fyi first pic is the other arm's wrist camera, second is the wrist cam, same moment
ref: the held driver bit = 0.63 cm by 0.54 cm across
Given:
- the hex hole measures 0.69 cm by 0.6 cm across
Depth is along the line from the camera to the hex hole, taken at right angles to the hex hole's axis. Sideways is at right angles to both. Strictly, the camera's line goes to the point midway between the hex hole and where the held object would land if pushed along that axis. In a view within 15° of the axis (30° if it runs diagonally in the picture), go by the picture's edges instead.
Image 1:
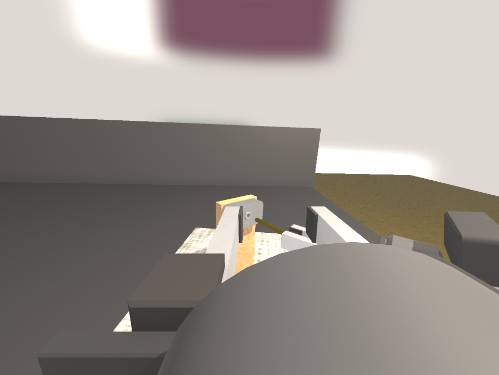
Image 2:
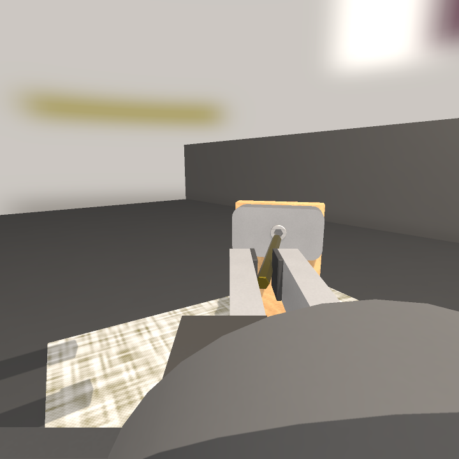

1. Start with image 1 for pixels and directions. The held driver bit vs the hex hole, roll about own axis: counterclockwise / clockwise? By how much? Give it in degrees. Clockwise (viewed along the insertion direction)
Can't tell exactly from this view: probably between 18 degrees clockwise and 10 degrees counterclockwise. A closer look or another angle would help.
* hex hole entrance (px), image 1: (248, 215)
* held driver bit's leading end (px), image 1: (256, 219)
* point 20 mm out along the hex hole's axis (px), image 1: (257, 220)
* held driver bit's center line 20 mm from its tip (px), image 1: (265, 224)
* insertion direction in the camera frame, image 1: [-0.65, -0.24, 0.72]
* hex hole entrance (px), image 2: (278, 233)
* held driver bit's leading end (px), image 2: (276, 238)
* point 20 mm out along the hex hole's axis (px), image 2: (276, 239)
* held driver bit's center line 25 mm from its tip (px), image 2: (273, 248)
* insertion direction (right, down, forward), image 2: [0.23, -0.21, 0.95]
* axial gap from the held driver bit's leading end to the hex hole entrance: 17 mm
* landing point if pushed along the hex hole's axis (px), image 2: (278, 233)
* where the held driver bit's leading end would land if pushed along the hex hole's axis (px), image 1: (248, 215)
